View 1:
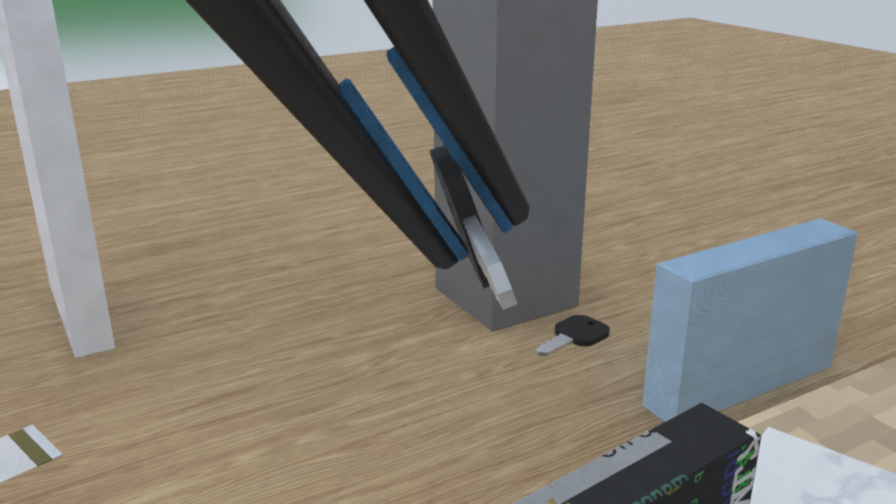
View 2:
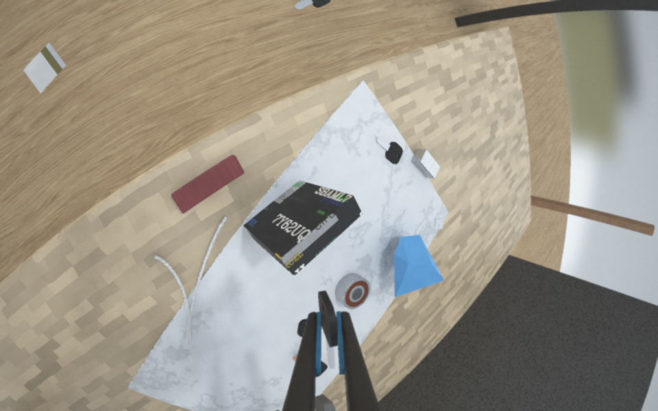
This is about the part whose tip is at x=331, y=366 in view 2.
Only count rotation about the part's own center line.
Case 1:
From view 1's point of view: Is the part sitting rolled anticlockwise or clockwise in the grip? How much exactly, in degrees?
clockwise, 13 degrees

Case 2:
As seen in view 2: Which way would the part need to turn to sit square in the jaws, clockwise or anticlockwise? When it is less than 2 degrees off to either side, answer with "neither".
clockwise

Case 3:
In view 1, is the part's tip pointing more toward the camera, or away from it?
toward
